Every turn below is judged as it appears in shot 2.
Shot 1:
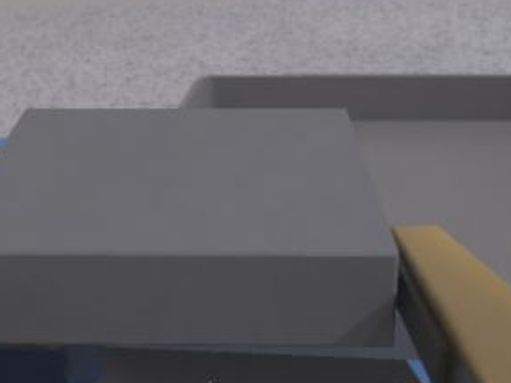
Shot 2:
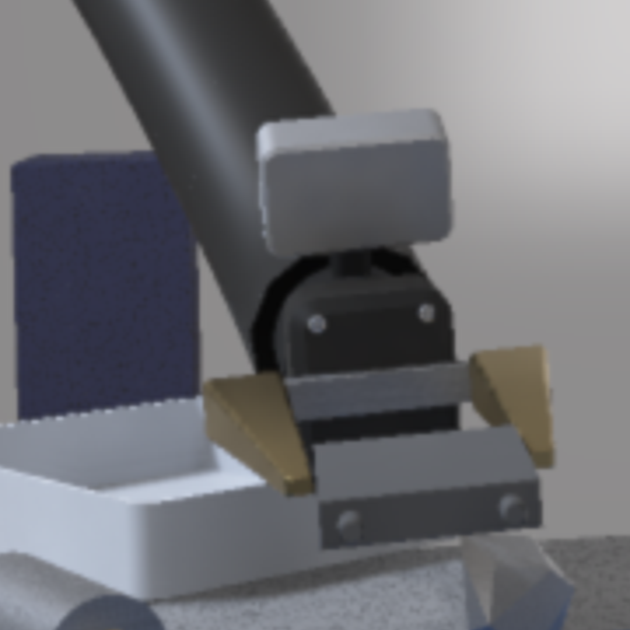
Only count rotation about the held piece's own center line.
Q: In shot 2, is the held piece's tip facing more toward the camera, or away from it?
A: Toward
